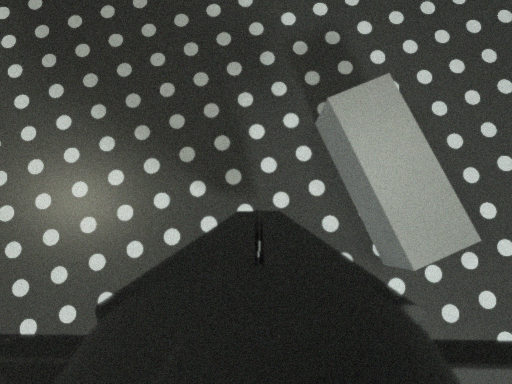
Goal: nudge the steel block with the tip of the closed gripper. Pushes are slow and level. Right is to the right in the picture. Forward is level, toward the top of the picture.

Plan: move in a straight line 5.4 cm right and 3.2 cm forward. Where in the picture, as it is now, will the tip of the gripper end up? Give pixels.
(386, 152)

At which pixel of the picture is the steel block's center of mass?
(386, 173)

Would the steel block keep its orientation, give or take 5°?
No

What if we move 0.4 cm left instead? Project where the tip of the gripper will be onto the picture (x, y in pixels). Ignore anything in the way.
(249, 227)

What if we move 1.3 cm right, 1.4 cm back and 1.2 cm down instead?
(288, 260)

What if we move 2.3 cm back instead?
(259, 285)

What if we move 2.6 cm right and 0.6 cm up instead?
(325, 227)
